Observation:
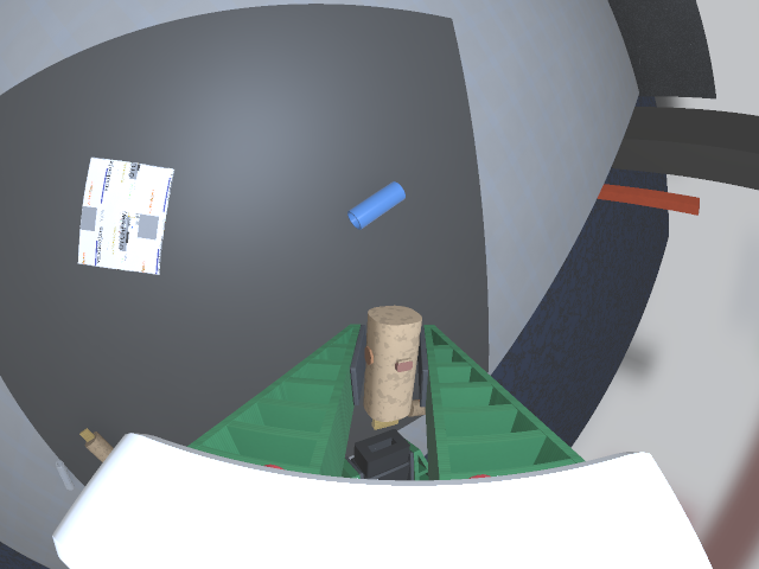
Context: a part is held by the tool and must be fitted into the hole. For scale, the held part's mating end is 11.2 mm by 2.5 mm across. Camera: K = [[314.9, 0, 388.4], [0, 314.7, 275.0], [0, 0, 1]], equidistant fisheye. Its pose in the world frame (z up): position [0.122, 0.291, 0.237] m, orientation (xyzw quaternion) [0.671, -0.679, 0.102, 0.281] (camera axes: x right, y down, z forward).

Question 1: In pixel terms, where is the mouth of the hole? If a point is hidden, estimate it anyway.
(382, 444)
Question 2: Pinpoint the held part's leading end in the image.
(385, 425)
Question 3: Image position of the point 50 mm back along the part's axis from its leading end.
(394, 318)
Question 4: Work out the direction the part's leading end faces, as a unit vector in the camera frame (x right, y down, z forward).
[-0.07, 0.97, 0.25]
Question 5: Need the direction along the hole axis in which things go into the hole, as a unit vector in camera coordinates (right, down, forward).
[-0.08, 0.96, 0.28]
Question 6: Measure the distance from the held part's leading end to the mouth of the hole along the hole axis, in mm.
12 mm
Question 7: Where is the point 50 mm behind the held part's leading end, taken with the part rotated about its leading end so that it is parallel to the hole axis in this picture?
(395, 319)
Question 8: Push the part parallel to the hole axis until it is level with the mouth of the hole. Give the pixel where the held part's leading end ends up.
(383, 443)
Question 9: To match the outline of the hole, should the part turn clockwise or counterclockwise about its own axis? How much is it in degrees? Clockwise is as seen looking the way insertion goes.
Counterclockwise, 7°
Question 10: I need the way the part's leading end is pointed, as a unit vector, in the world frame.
[-1.00, 0.01, -0.01]
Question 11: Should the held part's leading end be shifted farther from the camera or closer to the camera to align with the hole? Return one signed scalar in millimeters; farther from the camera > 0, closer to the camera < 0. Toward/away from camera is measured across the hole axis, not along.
-1
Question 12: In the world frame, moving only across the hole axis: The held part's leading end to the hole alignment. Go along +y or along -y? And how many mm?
+y, 1 mm
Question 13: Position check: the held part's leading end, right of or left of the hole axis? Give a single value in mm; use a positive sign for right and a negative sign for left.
0
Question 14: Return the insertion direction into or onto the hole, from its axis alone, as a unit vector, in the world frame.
[-1.00, 0.00, -0.04]
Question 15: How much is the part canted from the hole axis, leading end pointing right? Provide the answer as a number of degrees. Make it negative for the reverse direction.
0
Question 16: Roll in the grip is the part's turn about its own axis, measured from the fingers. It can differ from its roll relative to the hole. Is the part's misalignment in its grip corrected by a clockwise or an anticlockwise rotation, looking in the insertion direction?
Clockwise
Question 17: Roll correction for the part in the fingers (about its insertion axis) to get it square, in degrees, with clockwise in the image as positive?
29°
